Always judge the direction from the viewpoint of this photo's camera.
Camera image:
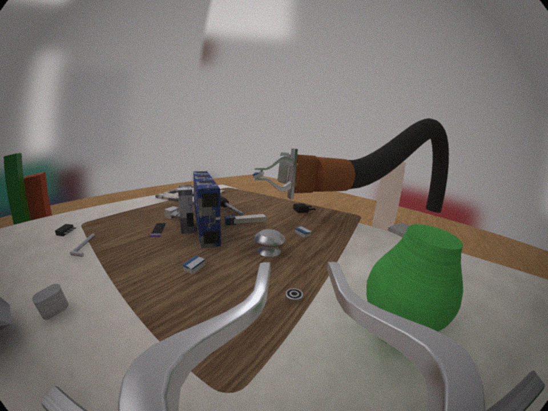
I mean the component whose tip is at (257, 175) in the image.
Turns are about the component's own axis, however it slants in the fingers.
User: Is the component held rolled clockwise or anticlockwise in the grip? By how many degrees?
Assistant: Anticlockwise, 27.9 deg
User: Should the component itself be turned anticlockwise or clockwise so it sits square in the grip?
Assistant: Clockwise
